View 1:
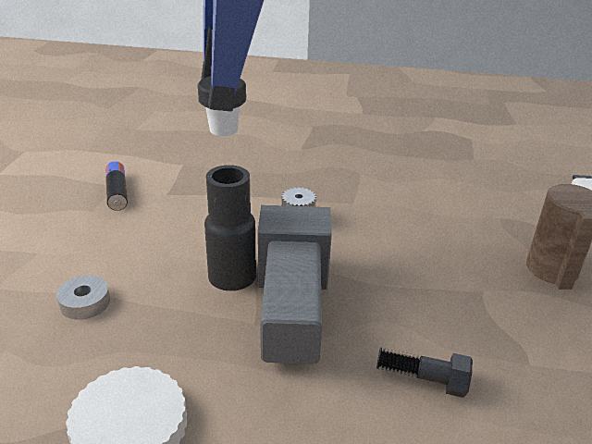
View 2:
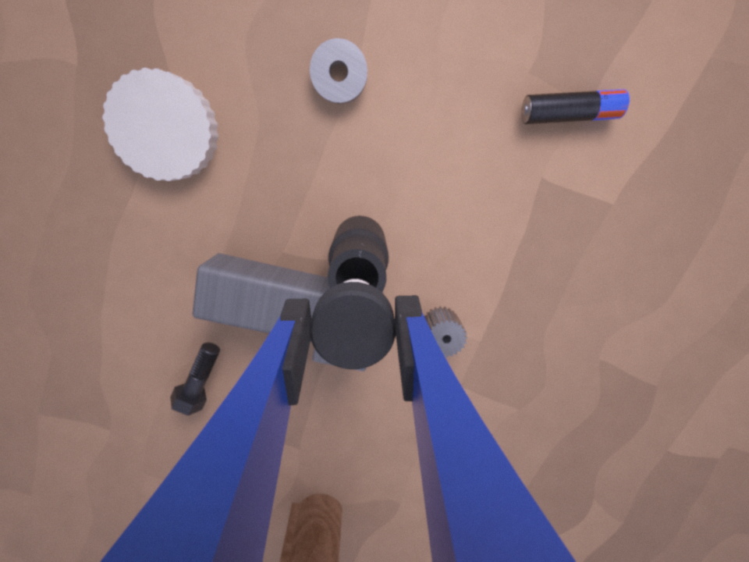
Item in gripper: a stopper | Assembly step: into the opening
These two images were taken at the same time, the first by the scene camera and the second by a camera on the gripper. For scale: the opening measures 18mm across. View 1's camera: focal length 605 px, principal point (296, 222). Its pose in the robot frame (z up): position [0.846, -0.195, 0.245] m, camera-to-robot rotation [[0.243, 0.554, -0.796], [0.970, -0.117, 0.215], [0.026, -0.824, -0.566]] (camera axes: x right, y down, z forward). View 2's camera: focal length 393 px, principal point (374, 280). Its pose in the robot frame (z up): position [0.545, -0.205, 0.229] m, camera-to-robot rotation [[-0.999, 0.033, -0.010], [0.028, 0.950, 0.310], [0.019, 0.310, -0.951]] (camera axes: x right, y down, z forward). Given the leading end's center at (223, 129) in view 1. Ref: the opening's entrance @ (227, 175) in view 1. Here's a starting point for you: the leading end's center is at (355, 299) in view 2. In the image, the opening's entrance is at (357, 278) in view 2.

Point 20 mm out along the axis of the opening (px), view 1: (226, 143)
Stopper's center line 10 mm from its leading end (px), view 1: (223, 112)
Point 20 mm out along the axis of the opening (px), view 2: (355, 294)
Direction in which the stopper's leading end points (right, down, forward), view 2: [-0.02, -0.31, 0.95]
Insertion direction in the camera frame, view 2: [-0.02, -0.31, 0.95]
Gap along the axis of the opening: 28.4 mm
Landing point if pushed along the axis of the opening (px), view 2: (357, 275)
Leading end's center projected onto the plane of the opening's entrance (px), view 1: (225, 175)

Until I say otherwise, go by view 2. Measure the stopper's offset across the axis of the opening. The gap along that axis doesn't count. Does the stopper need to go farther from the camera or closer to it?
Farther from the camera, by 1.1 mm.

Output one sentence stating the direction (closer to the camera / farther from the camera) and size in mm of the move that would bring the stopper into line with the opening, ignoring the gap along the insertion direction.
Move it 1.1 mm farther from the camera.

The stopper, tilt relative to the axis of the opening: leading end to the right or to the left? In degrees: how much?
0°

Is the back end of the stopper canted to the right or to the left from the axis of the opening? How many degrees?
0°
